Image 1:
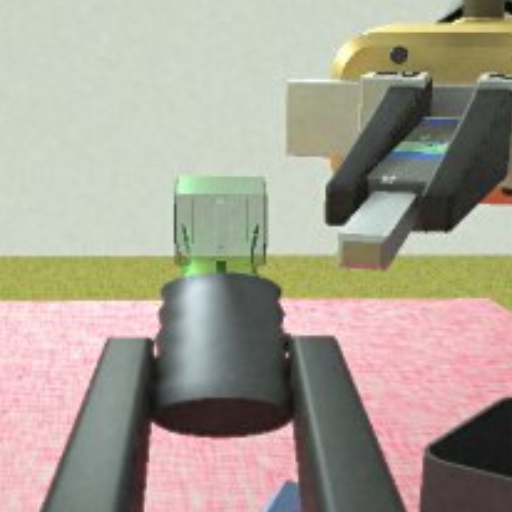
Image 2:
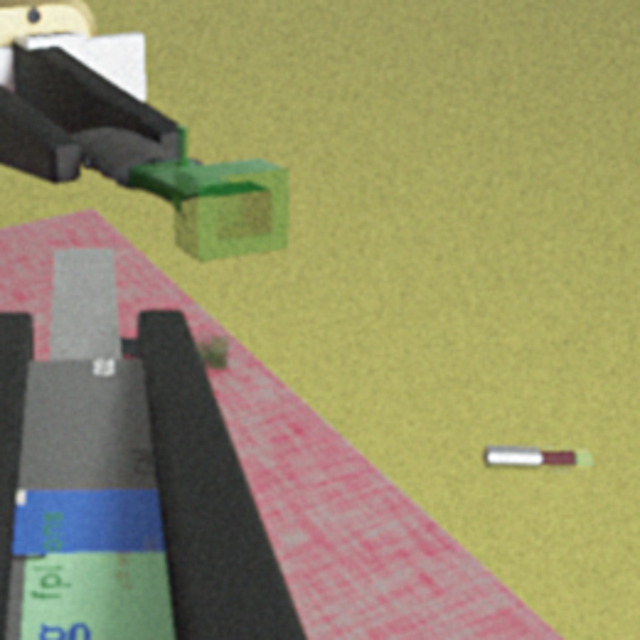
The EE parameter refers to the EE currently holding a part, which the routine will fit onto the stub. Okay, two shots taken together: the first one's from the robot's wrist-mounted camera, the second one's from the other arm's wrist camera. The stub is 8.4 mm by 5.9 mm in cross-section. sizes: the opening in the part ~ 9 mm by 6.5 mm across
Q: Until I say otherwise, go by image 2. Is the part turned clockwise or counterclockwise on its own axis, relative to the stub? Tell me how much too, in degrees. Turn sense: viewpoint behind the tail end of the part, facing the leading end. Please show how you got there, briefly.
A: Across its leading end, its midline runs from (244, 256) to (244, 174)
Matched to the stub, that would run from (243, 256) to (245, 173)
So it's rolled about 1° clockwise
Answer: Clockwise, 1°
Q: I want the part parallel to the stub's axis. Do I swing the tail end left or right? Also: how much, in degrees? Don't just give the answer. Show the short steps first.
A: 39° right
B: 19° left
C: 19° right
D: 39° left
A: Leading end at (244, 215)
50 mm back along its center line: (126, 156)
If it were straight, that would be at (206, 119)
The difference has a component of 86.1 px left
At about 5.37 px/mm, that's 86.1 / 5.37 = 16.0 mm
Its tail end leans asin(16.0 / 50) = 19° that way, so its leading end points right
Answer: C
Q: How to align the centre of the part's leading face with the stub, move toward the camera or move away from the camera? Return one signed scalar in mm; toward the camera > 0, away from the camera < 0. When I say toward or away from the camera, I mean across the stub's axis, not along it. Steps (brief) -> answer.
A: Image 2: leading end at (244, 215), stub at (84, 265)
Image 1: leading end at (220, 212), stub at (361, 253)
Let g be the gap along the axis, d the offset away from image 2's camera, and s the offset to the right in image 2
s ≈ 24.2 mm
In image 2 it looks 6.7 mm out along the axis: 0.4 g - 0.9 d + 0.18 s = 6.7
In image 1 it looks 8.3 mm out along the axis: 0.3 g + 0.88 d + 0.36 s = 8.3
Solving: g = 2.7 mm, d = -1.4 mm
Answer: -1.4
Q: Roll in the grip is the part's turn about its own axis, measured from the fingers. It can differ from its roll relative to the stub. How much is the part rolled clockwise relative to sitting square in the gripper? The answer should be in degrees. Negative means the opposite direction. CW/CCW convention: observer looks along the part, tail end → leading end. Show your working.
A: Across its leading end, its midline runs from (244, 256) to (244, 174)
Square in the fingers, that would run from (244, 256) to (244, 174)
So it's rolled about 0°
Answer: 0
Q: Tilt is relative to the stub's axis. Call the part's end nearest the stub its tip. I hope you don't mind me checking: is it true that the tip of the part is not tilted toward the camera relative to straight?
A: No
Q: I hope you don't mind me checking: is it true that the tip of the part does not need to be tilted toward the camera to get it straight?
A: Yes
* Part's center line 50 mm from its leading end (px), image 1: (221, 347)
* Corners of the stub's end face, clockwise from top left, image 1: (342, 240), (380, 242), (379, 265), (341, 263)
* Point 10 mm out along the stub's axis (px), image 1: (349, 268)
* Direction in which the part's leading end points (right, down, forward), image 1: [-0.01, -0.49, 0.87]
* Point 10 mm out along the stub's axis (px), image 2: (83, 238)
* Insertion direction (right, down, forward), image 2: [-0.01, 0.49, -0.87]
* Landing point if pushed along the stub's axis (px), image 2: (247, 223)
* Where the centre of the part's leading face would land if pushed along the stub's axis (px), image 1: (225, 208)
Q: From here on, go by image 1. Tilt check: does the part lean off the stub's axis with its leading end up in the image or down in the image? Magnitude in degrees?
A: Up, 7°
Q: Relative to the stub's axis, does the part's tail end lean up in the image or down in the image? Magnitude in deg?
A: Down, 7°
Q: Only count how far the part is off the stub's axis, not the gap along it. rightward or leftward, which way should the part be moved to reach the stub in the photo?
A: rightward
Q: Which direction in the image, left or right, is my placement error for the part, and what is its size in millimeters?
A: Left, 23.5 mm
